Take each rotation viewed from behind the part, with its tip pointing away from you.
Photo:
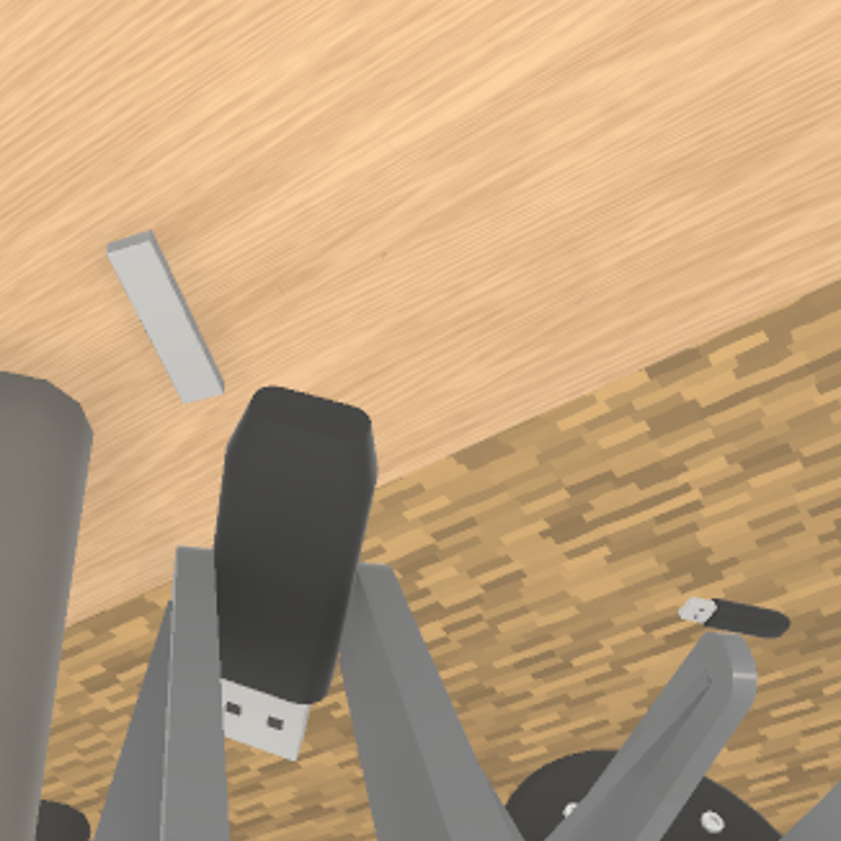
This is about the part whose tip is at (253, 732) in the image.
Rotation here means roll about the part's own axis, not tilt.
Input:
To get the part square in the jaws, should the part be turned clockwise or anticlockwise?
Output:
Anticlockwise
